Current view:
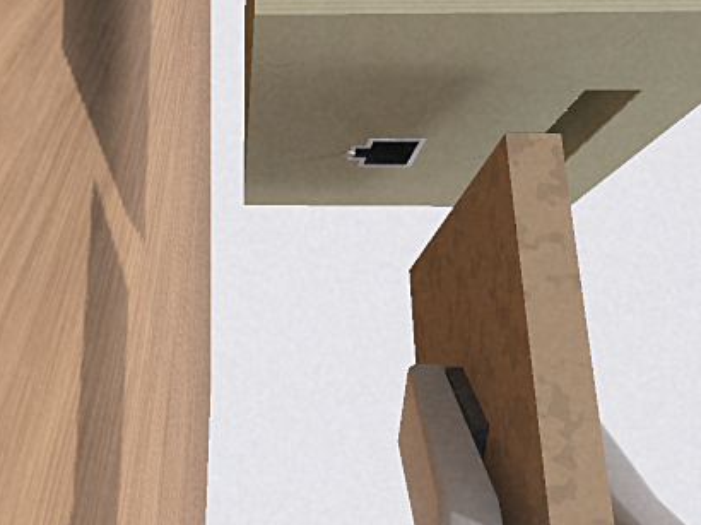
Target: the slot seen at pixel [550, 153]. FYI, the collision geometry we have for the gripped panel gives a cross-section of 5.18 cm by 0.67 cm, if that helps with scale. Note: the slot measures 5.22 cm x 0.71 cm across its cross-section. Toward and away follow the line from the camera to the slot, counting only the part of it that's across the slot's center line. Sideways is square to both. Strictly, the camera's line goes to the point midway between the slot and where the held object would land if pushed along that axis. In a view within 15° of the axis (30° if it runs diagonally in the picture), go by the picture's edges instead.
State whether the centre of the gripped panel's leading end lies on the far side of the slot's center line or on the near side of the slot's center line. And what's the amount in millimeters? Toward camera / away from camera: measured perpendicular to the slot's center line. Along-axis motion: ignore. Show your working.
Leading end at [471, 212], slot at [550, 153]
Gap along the axis ≈ 11.7 mm
Pushed straight in, it lands at [468, 137]
Its miss has a component of 23.0 px to the near side
Scale that way ≈ 2.05 px/mm
Offset = 23.0 / 2.05 = 11.2 mm
So: 11.2 mm to the near side
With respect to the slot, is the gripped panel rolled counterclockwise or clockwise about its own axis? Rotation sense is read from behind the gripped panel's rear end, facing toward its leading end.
Clockwise
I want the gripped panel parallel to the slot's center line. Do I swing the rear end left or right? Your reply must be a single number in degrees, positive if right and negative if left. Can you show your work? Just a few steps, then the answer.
Leading end at [471, 212]
30 mm back along its center line: [491, 415]
If it were straight, that would be at [482, 418]
The difference has a component of 10.6 px right
At about 7.61 px/mm, that's 10.6 / 7.61 = 1.4 mm
Its rear end leans asin(1.4 / 30) = 3° that way, so its leading end points left
So: -3
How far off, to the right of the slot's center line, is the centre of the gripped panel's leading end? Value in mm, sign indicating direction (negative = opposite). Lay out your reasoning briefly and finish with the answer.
Leading end at [471, 212], slot at [550, 153]
Gap along the axis ≈ 11.7 mm
Pushed straight in, it lands at [468, 137]
Its miss has a component of 80.9 px left
Scale that way ≈ 6.94 px/mm
Offset = 80.9 / 6.94 = 11.7 mm
So: -11.7
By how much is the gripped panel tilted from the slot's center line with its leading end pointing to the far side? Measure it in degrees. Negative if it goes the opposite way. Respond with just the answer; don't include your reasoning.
7
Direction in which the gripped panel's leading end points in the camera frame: [0.03, -0.93, 0.35]
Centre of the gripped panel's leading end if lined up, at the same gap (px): [555, 225]
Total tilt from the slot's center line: 7 degrees
